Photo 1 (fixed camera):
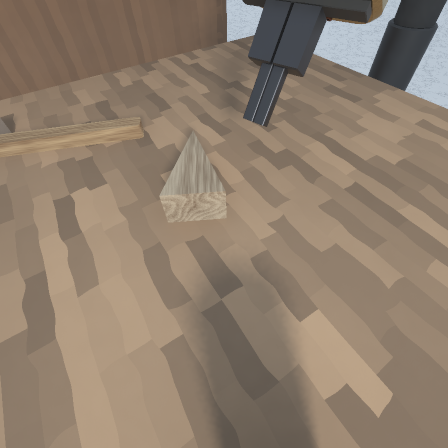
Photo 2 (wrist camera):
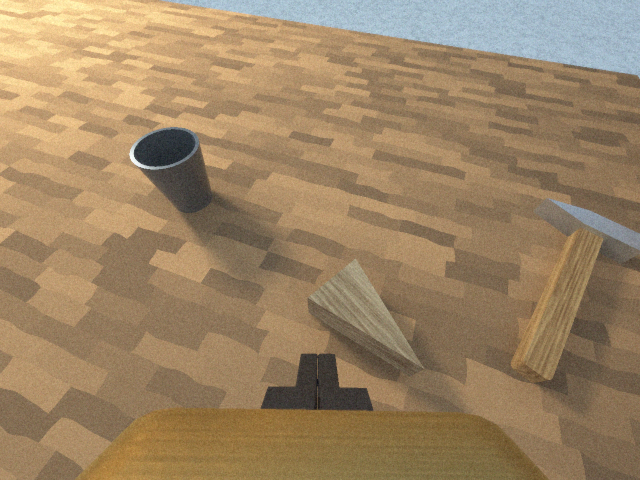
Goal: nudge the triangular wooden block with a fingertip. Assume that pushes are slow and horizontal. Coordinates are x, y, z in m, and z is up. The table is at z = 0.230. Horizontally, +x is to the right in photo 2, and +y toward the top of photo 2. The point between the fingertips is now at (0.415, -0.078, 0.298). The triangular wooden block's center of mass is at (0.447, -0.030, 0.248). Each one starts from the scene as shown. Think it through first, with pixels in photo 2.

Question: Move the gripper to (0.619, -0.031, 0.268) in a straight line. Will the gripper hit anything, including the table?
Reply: Path of the gripper's tip: (317, 361) to (580, 304)
Height above the table: 0.068 m to 0.038 m
Nothing is in the way.
Answer: No.

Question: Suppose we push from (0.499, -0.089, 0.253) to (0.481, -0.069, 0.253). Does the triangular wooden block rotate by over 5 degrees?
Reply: Center of mass: (356, 311)
Path: (437, 391) to (407, 360)
The line of the push goes through the center of mass.
That leaves almost no lever to turn it.
Answer: No.

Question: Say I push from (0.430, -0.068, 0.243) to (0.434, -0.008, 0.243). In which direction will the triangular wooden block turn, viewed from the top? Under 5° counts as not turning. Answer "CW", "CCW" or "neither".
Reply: Center of mass: (356, 311)
Path: (337, 362) to (339, 289)
Looking along the push, its line passes 0.015 m left of the center of mass.
Pushing on the left turns it clockwise.
Answer: CW

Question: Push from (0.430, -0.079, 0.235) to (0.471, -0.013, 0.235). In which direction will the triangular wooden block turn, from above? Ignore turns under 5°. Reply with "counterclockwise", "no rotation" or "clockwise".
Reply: Center of mass: (356, 311)
Path: (337, 377) to (380, 297)
Looking along the push, its line passes 0.011 m right of the center of mass.
Pushing on the right turns it counterclockwise.
Answer: counterclockwise

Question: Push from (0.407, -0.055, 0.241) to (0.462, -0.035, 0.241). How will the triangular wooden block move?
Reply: Center of mass: (356, 311)
Path: (308, 344) to (373, 319)
Looking along the push, its line passes 0.009 m right of the center of mass.
Pushing on the right turns it counterclockwise.
Answer: It slides, and turns counterclockwise by about 30° (seen from above).

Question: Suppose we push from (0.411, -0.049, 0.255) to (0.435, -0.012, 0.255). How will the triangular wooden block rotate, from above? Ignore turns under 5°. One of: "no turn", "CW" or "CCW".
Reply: Center of mass: (356, 311)
Path: (313, 332) to (341, 288)
Looking along the push, its line passes 0.020 m left of the center of mass.
Pushing on the left turns it clockwise.
Answer: CW
